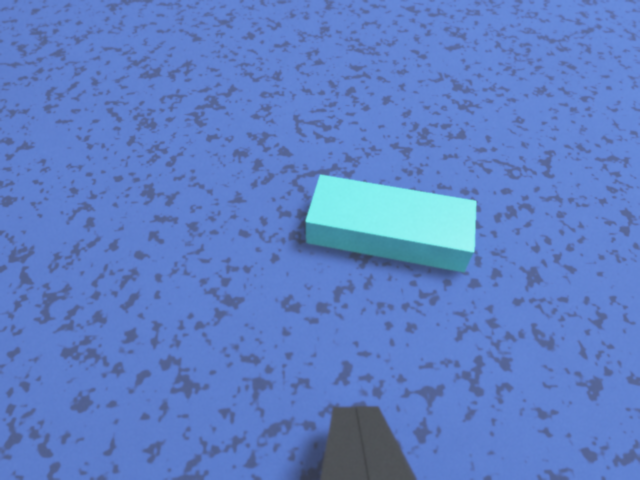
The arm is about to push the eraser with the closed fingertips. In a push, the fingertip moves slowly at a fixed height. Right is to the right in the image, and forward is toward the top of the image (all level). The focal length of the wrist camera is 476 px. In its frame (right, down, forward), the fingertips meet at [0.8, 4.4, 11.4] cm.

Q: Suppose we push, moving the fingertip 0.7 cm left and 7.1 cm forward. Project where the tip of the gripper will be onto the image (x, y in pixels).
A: [324, 201]

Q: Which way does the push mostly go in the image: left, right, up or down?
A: up

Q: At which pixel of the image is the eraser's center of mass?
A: [390, 222]

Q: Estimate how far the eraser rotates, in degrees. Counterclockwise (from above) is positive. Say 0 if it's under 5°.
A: -30
